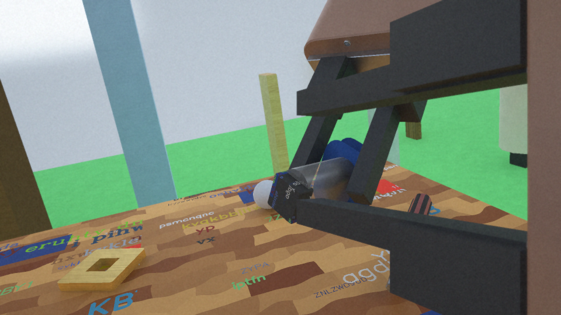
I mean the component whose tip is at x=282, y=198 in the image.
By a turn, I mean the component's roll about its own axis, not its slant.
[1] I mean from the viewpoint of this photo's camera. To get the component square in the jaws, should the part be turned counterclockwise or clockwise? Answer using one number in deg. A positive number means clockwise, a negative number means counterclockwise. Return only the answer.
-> -23
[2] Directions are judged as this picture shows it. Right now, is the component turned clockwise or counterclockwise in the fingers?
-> Clockwise
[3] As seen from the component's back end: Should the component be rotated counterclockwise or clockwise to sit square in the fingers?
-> Clockwise
